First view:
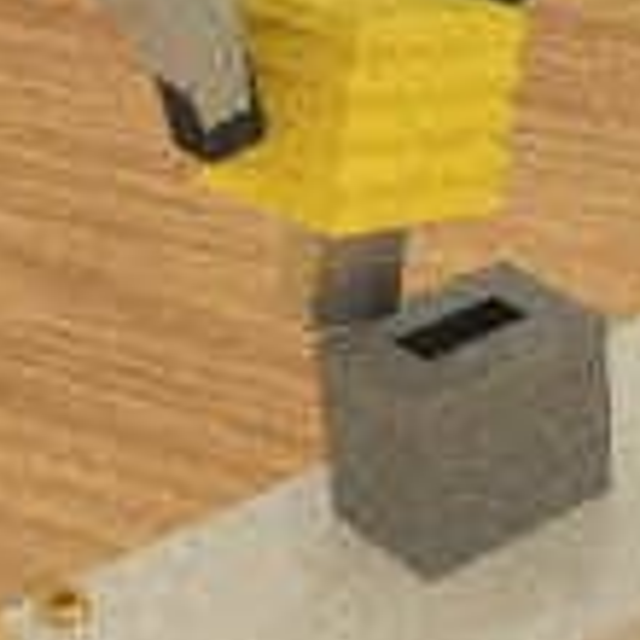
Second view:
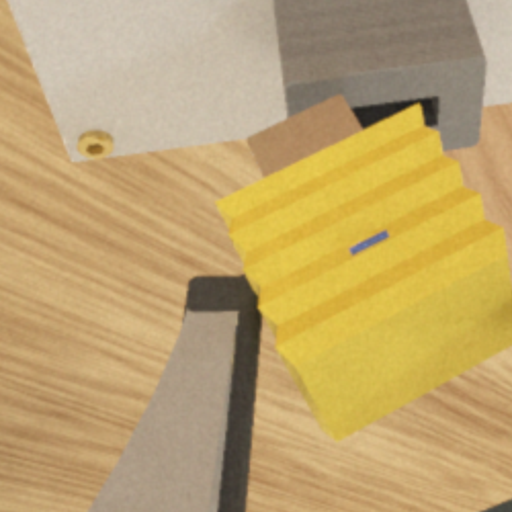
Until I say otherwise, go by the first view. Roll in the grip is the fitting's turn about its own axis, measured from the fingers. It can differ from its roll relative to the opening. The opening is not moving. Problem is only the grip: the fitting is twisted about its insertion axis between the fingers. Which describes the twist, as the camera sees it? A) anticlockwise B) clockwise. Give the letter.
A
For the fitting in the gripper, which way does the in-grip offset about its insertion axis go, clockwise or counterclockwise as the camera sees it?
counterclockwise
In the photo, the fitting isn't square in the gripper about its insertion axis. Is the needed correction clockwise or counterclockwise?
Clockwise
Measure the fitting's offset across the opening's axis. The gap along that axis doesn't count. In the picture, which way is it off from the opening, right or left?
left
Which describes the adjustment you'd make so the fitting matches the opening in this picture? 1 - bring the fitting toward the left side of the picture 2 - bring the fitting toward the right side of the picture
2
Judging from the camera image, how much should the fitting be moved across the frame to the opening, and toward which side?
14.1 mm toward the right
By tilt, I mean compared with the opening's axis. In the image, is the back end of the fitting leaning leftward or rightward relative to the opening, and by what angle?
Rightward, 11°
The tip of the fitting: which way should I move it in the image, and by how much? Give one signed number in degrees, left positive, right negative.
-11°
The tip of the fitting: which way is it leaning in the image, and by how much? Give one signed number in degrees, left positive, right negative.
11°
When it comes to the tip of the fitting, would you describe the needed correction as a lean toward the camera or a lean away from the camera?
Away
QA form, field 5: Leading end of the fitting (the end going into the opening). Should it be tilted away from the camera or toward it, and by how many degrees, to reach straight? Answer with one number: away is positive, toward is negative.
11°
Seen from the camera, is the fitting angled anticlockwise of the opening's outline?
Yes
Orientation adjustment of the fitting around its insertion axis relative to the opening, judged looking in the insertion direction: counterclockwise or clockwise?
clockwise
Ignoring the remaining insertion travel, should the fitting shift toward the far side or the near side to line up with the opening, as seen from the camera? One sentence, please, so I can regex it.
It should shift toward the far side.
